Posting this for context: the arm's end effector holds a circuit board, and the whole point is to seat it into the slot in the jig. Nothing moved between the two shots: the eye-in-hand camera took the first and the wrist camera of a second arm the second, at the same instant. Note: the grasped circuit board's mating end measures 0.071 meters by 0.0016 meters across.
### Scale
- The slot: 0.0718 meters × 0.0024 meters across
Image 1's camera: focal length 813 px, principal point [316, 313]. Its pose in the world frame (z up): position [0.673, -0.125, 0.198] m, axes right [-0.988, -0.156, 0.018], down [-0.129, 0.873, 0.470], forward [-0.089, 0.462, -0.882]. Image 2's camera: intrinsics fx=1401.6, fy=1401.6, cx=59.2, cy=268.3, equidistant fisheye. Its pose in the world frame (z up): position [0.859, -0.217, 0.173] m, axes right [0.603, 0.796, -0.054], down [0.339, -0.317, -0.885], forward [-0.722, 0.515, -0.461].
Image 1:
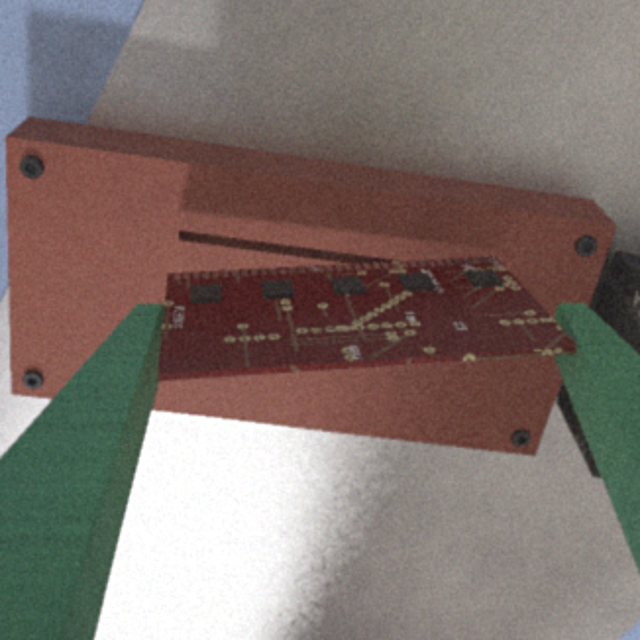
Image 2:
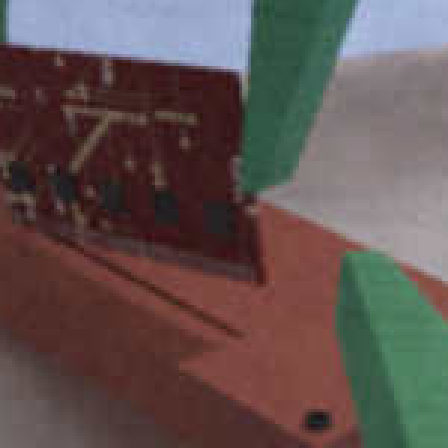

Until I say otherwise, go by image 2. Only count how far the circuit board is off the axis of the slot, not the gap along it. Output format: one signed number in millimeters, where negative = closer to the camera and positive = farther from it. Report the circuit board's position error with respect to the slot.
-1
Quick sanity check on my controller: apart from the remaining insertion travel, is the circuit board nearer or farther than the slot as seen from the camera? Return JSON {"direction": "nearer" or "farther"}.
{"direction": "nearer"}
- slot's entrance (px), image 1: [341, 257]
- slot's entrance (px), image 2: [125, 274]
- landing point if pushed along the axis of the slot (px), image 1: [334, 256]
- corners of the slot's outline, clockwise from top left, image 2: [23, 223], [32, 220], [244, 333], [235, 337]
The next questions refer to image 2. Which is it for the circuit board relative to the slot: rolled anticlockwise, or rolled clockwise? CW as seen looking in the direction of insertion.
anticlockwise
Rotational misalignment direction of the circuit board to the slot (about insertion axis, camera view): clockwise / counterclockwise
counterclockwise
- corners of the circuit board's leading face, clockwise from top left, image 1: [174, 272], [488, 256], [488, 263], [175, 279]
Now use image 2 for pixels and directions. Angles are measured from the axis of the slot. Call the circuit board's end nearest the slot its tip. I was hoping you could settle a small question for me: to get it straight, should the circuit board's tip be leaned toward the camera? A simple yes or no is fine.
No
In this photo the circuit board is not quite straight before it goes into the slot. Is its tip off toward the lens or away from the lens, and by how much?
Toward the lens, 1.7°
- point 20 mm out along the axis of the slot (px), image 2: [122, 188]
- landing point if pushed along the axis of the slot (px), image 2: [130, 276]
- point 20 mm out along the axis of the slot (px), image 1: [346, 298]
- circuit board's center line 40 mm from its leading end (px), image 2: [98, 73]
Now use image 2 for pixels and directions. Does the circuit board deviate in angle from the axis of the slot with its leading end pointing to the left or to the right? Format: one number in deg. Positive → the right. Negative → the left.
7.0
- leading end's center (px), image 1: [335, 267]
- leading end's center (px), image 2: [129, 252]
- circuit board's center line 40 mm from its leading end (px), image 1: [370, 352]
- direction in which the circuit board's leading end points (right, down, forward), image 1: [-0.13, -0.41, 0.90]
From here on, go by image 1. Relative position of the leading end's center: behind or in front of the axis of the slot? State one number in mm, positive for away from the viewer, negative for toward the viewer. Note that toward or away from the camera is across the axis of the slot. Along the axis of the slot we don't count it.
0
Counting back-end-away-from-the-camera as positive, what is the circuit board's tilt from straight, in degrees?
-2.8 degrees
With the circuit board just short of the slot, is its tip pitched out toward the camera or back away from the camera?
Back away from the camera
